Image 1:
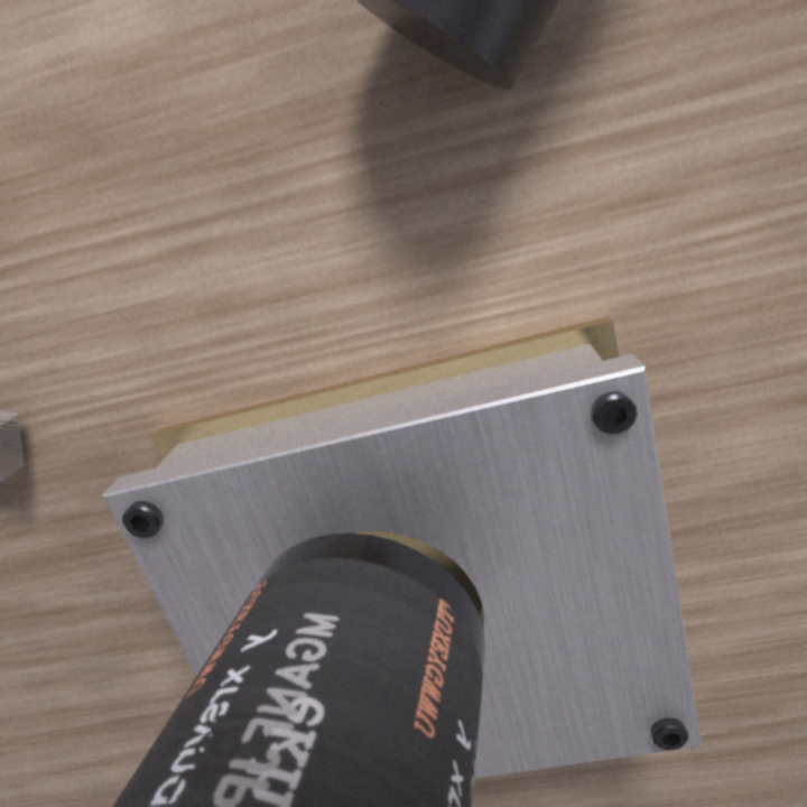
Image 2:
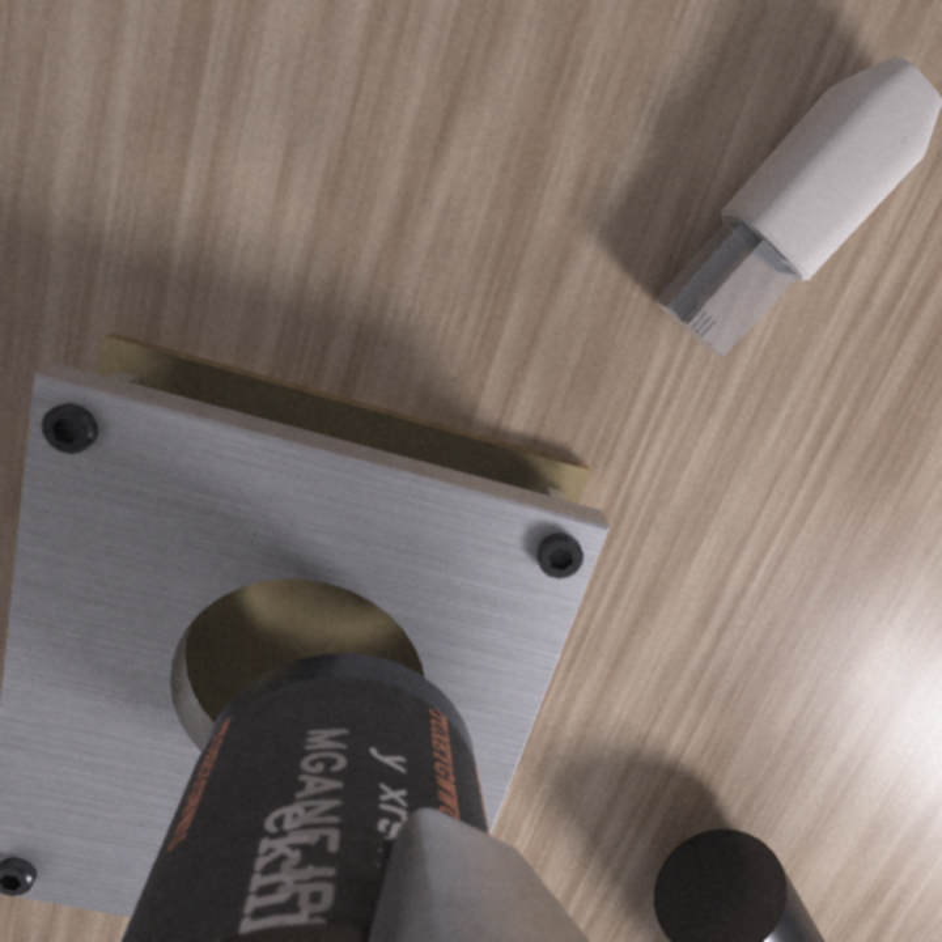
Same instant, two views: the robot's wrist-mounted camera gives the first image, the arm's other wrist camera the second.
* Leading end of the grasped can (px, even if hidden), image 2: [341, 768]
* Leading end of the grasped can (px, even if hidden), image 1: [368, 626]
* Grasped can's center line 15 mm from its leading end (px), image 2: [332, 851]
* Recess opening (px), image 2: [299, 692]
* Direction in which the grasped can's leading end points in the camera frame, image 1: [0.19, -0.36, 0.91]
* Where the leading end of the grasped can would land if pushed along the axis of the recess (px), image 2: [351, 716]
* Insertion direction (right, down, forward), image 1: [0.06, -0.37, 0.93]
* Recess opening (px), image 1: [377, 621]
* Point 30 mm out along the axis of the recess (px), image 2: [244, 867]
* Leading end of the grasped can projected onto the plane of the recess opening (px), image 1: [375, 581]

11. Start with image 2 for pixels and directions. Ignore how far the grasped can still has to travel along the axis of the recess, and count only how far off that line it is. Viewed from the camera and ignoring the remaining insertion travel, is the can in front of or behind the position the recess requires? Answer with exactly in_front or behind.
behind
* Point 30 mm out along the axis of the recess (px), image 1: [354, 786]

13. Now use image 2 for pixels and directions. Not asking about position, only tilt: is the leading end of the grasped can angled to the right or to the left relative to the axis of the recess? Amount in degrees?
2.6 degrees left

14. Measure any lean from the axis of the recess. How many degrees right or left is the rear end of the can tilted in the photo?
2.6° right.

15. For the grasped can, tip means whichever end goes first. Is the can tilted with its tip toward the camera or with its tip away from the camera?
It's tilted 7.0° with its tip away from the camera.

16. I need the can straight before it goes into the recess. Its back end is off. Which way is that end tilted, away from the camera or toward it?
Toward the camera.
